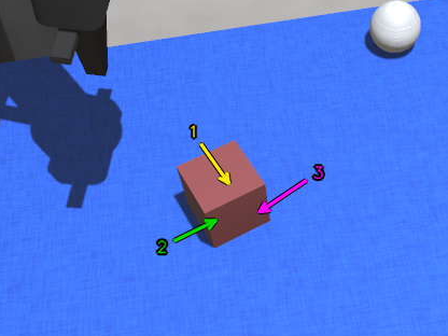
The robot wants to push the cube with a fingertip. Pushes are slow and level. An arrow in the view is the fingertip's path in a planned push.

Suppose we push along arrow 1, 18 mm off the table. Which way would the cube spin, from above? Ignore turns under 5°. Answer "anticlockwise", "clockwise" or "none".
clockwise
